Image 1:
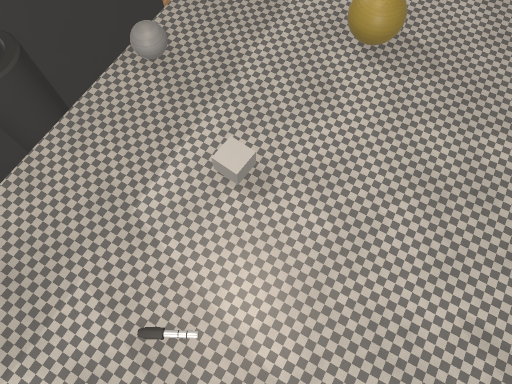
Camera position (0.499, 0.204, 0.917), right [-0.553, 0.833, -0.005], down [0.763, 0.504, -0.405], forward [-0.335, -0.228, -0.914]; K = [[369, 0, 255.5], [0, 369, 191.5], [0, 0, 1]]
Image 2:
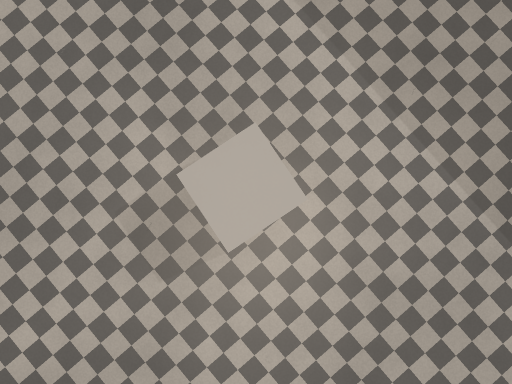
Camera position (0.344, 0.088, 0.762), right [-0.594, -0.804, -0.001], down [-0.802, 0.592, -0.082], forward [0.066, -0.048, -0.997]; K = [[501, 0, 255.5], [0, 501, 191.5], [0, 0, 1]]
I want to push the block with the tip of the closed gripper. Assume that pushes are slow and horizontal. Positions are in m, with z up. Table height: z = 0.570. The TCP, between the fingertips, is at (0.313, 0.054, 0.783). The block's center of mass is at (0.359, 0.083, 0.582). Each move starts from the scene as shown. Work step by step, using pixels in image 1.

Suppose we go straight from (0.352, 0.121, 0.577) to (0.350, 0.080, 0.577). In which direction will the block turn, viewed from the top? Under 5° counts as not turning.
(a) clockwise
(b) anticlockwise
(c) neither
Center of mass: (234, 160)
Path: (269, 176) to (237, 155)
Looking along the push, its line passes 0.008 m right of the center of mass.
Pushing on the right turns it counterclockwise.
Answer: b

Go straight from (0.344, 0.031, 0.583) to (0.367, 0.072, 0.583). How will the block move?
Center of mass: (234, 160)
Path: (202, 126) to (221, 160)
Looking along the push, its line passes 0.012 m right of the center of mass.
Pushing on the right turns it counterclockwise.
Answer: It slides, and turns counterclockwise by about 25° (seen from above).

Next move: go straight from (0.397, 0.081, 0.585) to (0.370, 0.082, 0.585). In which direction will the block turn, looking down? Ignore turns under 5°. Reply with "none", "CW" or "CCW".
Center of mass: (234, 160)
Path: (210, 186) to (227, 166)
The line of the push goes through the center of mass.
That leaves almost no lever to turn it.
Answer: none

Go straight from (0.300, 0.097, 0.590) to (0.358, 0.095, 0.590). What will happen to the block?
Center of mass: (234, 160)
Path: (277, 122) to (244, 161)
Looking along the push, its line passes 0.012 m left of the center of mass.
Pushing on the left turns it clockwise.
Answer: It slides, and turns clockwise by about 40° (seen from above).

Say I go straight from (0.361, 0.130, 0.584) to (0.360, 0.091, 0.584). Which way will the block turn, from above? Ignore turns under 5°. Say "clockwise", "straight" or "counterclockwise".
Center of mass: (234, 160)
Path: (271, 184) to (240, 164)
The line of the push goes through the center of mass.
That leaves almost no lever to turn it.
Answer: straight
